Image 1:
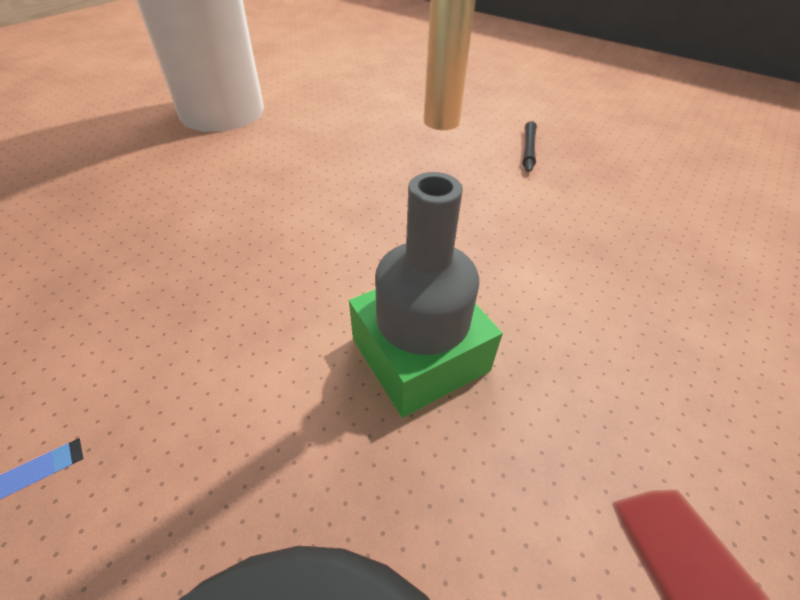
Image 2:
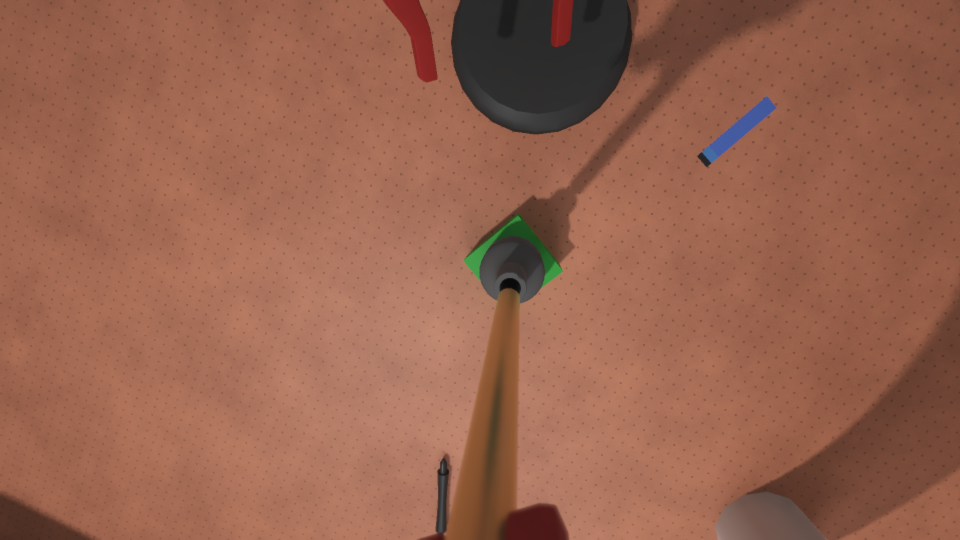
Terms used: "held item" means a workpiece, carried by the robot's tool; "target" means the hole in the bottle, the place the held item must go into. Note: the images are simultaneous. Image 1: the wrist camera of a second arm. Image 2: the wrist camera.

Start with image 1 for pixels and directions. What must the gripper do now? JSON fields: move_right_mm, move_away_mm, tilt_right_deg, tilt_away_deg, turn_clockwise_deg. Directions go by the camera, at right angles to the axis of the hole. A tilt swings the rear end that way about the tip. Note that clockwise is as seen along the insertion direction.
{"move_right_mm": -0.1, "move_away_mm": -0.1, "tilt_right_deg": 0, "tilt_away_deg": 0, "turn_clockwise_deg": 0}
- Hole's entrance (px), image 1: (435, 186)
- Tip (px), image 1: (441, 121)
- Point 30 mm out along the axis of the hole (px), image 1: (444, 92)
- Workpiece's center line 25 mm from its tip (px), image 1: (450, 23)
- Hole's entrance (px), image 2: (510, 288)
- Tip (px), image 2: (508, 299)
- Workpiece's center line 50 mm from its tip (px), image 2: (504, 334)
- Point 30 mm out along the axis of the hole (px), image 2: (508, 303)
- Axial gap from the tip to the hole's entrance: 21.7 mm
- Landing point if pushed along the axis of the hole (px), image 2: (510, 288)
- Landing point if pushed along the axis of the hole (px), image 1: (435, 185)

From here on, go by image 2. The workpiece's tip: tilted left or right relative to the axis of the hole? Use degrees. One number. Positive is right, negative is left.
0
